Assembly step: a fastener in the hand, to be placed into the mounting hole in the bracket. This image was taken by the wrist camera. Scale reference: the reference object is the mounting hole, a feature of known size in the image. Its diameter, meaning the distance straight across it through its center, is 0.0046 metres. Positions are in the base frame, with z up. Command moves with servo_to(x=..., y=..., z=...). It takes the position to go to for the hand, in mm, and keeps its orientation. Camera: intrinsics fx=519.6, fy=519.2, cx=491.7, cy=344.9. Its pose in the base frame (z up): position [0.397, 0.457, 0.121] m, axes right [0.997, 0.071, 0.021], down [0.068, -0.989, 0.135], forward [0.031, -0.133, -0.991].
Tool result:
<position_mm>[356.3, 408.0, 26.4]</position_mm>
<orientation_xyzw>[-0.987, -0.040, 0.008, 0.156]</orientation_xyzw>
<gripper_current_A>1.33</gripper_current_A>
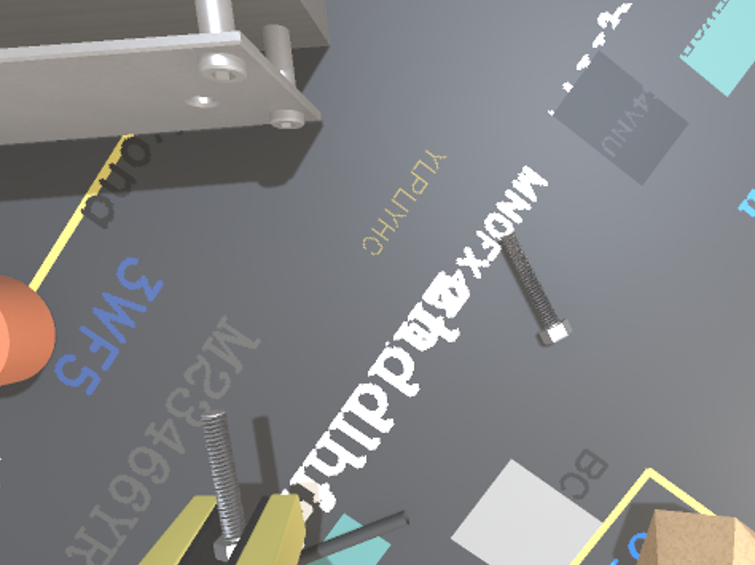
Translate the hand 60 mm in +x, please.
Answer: servo_to(x=416.3, y=408.0, z=26.4)
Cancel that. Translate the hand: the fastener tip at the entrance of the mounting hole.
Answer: servo_to(x=347.2, y=462.5, z=12.3)
